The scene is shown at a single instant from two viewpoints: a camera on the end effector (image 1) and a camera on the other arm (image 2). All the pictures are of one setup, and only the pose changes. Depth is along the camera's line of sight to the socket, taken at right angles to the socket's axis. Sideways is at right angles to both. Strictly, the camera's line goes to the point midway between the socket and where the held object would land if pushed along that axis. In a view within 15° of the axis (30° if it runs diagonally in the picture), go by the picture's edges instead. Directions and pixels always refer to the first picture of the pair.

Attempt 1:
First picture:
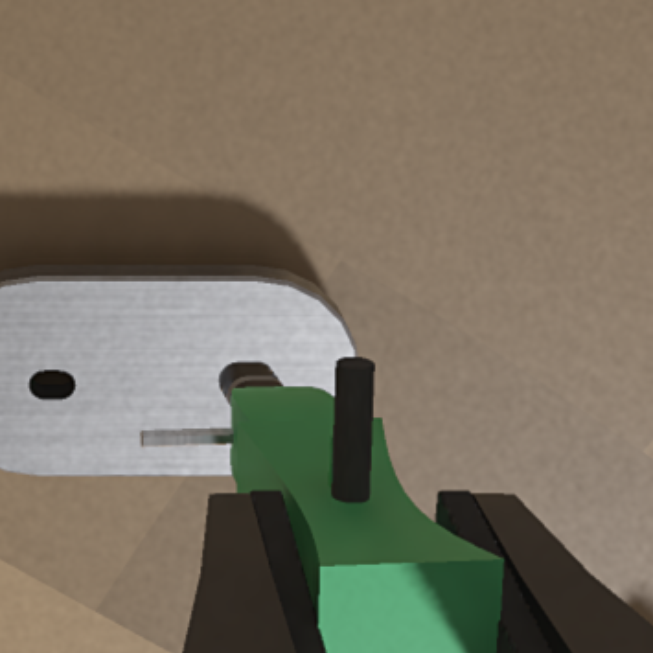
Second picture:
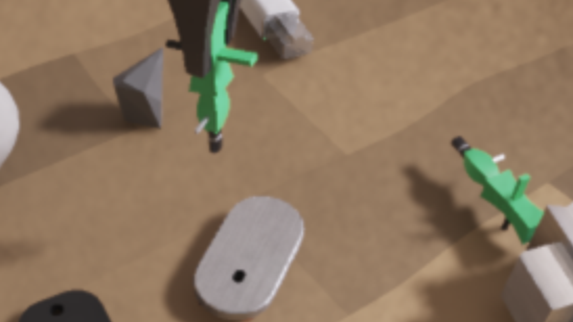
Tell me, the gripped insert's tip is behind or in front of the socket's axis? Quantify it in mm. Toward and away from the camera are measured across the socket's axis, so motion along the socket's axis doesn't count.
In front, 12.8 mm
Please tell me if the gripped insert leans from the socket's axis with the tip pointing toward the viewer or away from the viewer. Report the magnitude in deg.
Away, 7°
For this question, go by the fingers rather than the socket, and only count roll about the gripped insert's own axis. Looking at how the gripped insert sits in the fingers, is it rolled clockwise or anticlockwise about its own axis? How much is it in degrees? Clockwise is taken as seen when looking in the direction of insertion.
0°
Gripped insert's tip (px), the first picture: (245, 378)

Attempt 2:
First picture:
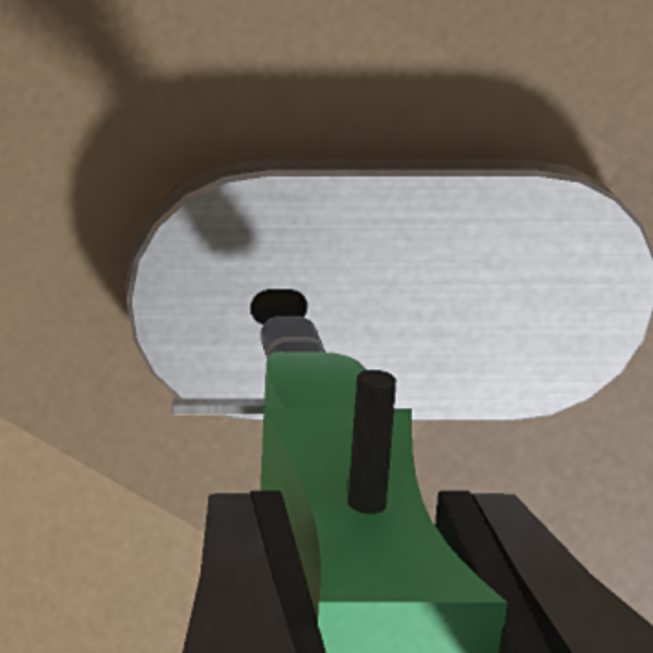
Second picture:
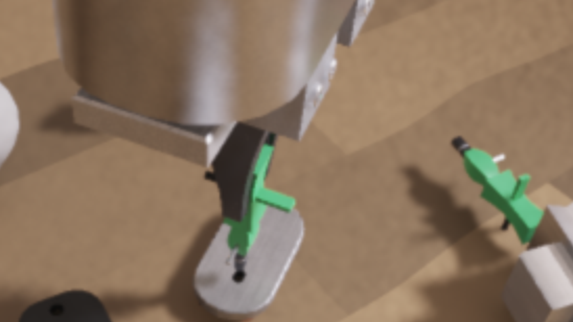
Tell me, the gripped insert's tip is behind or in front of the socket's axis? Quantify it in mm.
0.0 mm
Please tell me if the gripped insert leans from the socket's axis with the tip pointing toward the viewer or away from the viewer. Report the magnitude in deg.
0°
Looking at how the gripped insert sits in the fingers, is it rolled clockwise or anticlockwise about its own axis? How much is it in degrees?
0°
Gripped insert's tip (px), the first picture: (288, 333)

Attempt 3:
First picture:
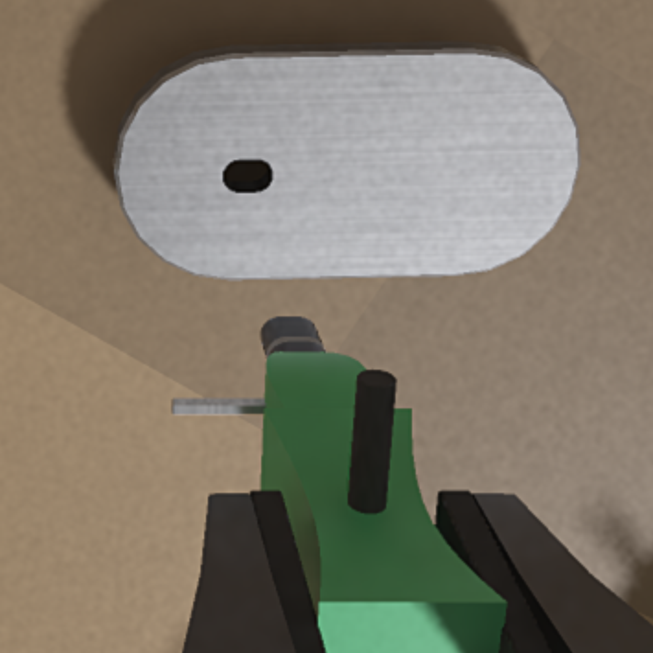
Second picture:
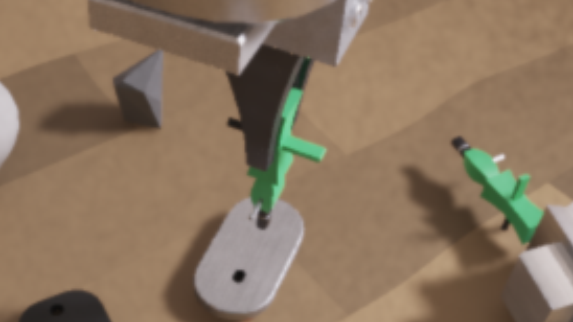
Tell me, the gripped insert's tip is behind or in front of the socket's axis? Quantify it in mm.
Behind, 4.7 mm
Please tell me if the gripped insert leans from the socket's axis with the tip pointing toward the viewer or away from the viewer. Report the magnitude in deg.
0°
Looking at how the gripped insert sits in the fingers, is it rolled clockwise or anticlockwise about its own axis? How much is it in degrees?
0°
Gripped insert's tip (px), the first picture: (288, 333)

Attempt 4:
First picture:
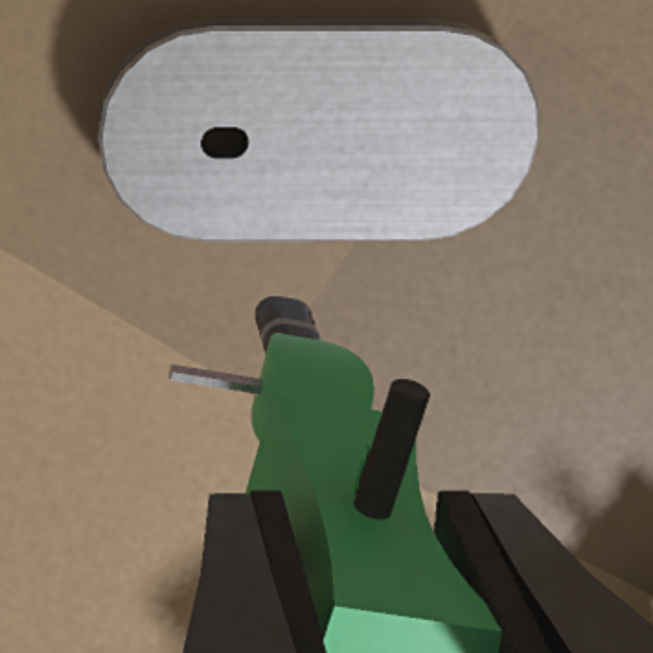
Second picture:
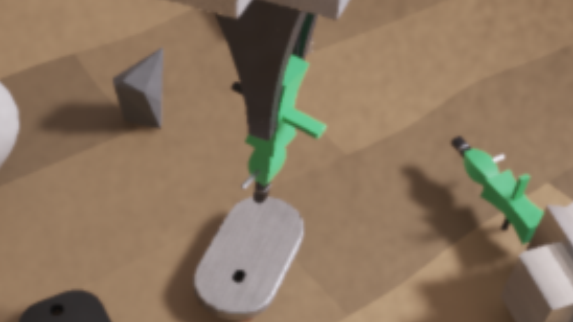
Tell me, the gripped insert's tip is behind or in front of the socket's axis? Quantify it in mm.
Behind, 3.4 mm
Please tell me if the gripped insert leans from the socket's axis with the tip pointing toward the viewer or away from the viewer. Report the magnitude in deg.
Toward, 2°
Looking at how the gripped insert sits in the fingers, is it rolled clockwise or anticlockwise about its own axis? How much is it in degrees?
Clockwise, 11°
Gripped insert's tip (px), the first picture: (282, 313)
